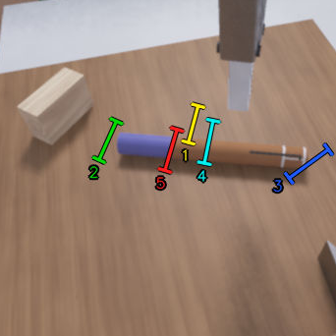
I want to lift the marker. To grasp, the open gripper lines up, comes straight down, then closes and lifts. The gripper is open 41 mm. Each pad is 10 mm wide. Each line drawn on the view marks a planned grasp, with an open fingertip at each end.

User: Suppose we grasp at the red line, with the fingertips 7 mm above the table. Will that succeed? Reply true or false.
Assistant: true
